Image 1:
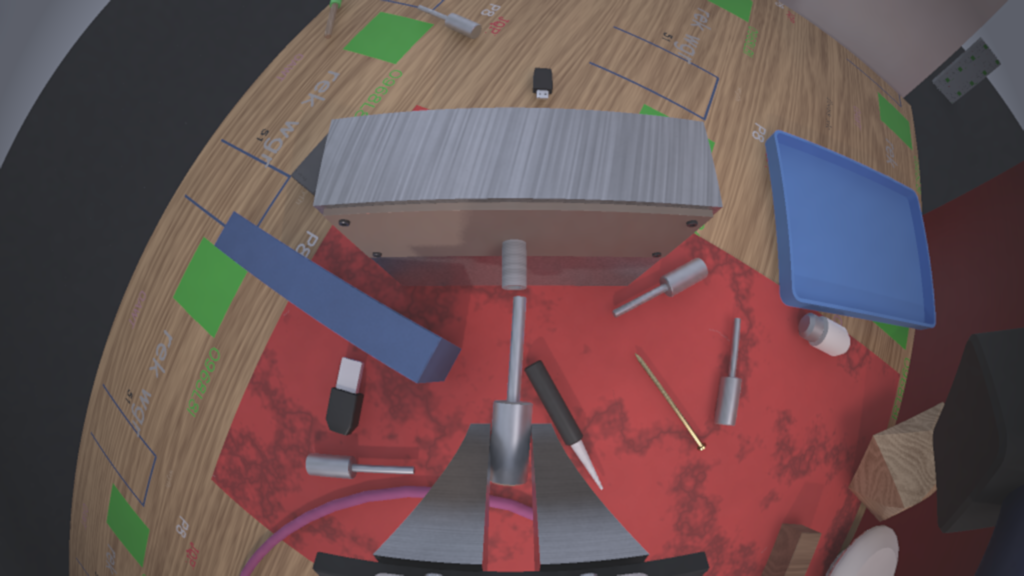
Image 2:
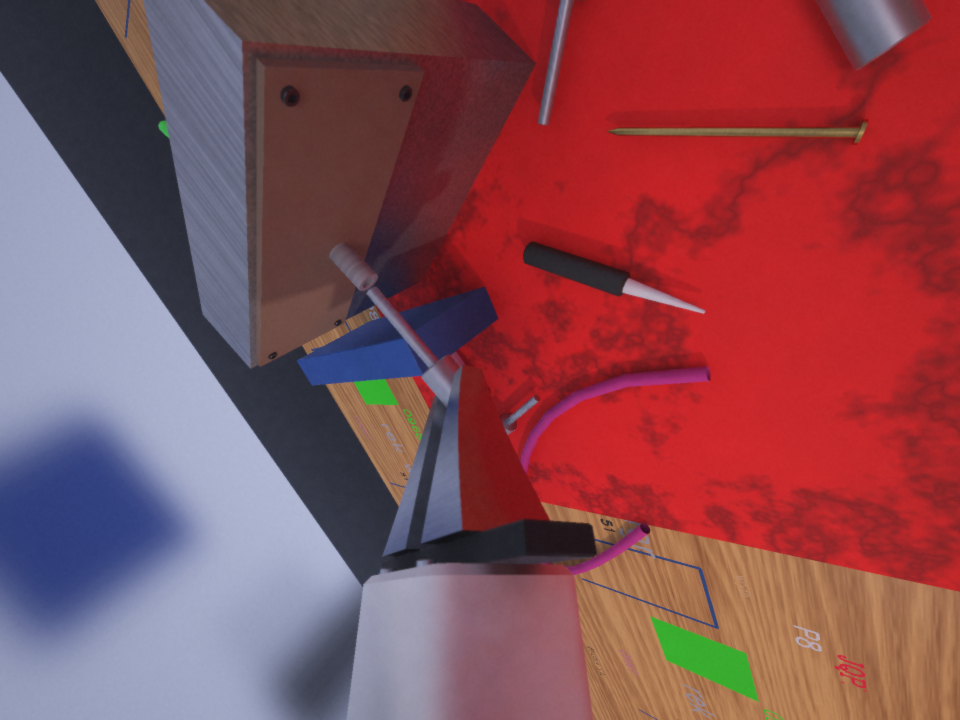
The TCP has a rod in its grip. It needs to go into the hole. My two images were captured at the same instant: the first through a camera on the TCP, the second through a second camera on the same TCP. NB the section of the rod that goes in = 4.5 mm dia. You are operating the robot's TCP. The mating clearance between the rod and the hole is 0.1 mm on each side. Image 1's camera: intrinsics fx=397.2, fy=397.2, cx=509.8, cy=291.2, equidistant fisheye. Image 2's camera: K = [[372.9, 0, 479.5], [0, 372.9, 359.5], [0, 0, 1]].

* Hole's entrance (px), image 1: (514, 287)
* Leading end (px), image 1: (520, 297)
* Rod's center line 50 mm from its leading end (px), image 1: (510, 442)
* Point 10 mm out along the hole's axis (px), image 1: (514, 315)
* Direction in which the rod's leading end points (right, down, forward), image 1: [0.07, -0.97, 0.21]
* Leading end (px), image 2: (371, 290)
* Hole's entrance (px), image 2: (368, 282)
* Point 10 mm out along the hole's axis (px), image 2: (386, 302)
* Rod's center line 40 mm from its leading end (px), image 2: (442, 374)
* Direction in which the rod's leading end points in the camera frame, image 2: [-0.65, -0.76, 0.01]
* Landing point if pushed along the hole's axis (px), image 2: (363, 282)
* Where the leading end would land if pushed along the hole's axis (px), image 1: (519, 285)
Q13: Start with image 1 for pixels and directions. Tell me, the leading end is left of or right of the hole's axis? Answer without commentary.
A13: Right
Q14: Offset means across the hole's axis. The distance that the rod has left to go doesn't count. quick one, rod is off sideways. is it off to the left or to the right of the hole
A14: to the right
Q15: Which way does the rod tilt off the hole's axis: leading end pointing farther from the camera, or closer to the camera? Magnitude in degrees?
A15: 0 degrees
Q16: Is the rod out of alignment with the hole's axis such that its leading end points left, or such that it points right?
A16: Right
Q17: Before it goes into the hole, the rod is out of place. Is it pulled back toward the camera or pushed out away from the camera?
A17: Pulled back
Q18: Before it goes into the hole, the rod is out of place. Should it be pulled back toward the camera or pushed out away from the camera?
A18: Pushed out
